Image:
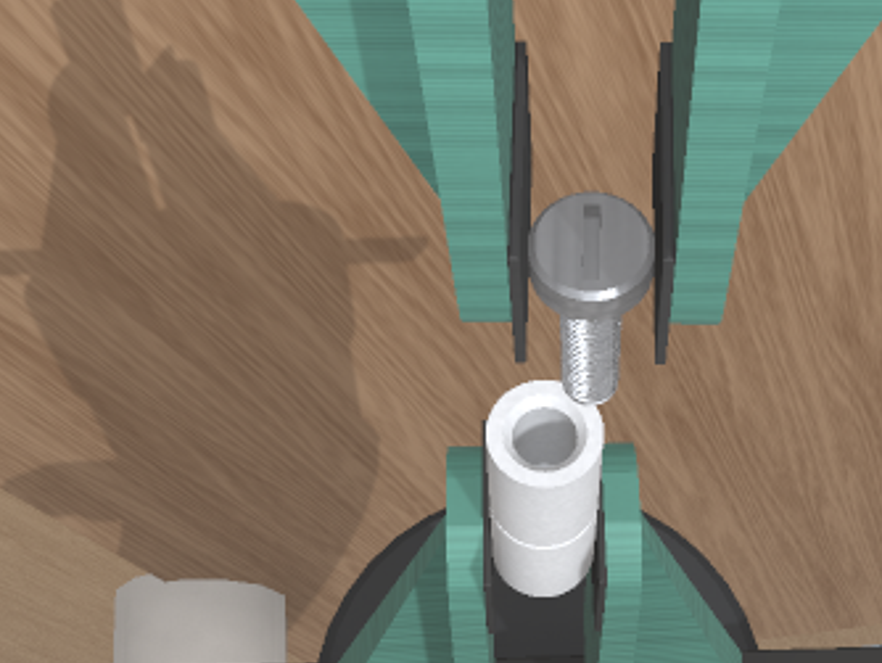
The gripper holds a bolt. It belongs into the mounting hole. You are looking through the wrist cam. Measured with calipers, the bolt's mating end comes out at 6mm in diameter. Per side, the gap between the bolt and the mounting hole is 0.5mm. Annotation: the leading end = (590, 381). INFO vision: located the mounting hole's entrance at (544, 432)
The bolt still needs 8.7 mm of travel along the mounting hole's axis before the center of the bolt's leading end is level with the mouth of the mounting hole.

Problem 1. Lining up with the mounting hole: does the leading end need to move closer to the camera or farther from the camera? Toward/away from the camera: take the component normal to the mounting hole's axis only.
closer
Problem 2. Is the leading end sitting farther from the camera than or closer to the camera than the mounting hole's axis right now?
farther
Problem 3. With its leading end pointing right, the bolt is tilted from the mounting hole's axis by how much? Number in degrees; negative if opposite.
+1
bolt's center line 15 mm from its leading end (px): (590, 310)
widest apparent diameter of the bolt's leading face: 56 px
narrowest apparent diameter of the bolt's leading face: 49 px
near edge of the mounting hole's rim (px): (543, 463)
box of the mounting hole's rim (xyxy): [512, 403, 577, 463]
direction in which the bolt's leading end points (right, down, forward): [0.00, 0.47, 0.88]
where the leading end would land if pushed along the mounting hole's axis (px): (587, 417)
